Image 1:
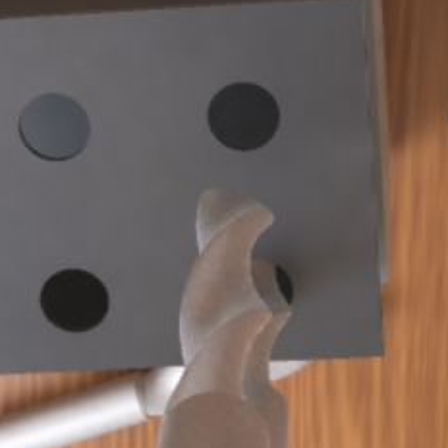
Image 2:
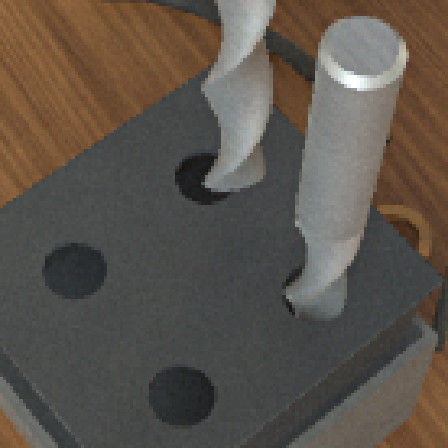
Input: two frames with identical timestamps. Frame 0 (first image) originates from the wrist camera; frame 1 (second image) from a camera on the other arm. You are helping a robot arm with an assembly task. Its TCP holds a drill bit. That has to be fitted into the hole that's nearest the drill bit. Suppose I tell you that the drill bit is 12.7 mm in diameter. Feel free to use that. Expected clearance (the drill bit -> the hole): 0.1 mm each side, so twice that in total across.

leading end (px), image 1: (236, 208)
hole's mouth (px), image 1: (243, 116)
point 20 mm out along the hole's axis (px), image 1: (236, 164)
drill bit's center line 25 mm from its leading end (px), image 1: (229, 278)
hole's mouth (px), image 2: (206, 176)
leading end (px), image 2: (235, 177)
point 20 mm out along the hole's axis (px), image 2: (207, 127)
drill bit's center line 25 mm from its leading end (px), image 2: (237, 103)
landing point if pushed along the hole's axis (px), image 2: (232, 213)
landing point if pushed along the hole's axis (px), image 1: (241, 169)

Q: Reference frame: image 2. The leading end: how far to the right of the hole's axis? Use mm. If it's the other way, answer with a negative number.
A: +6

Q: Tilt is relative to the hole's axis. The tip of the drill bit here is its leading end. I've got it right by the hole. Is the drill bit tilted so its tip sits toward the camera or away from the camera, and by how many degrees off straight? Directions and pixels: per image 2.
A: Tip toward the camera, 3°

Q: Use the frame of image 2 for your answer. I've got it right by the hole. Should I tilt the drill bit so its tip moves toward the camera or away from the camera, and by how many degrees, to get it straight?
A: Tip away from the camera, 3°

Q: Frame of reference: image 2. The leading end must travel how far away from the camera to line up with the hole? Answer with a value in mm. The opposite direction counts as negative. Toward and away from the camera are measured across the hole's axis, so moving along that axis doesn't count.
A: +8
